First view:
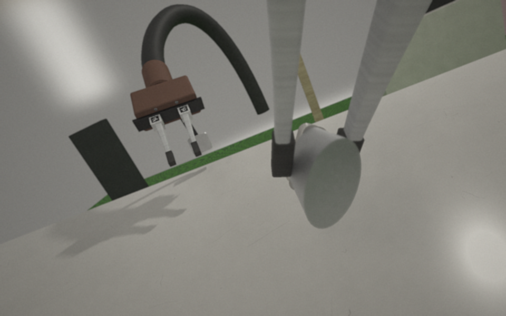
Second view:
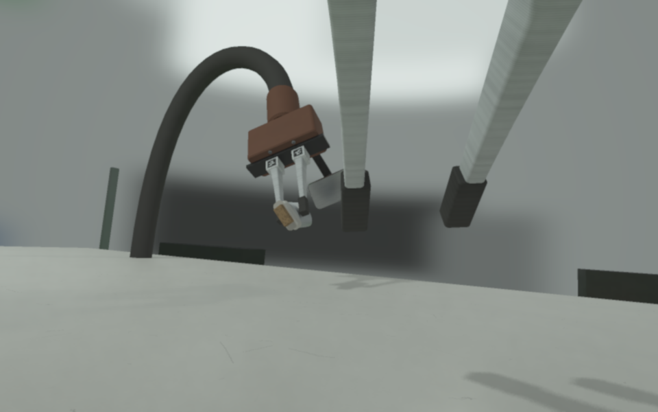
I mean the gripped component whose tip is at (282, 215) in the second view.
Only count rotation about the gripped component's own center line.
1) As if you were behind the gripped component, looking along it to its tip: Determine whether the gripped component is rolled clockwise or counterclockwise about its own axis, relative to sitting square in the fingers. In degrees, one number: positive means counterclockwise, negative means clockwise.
-16.0
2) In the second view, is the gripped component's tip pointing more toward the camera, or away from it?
Toward
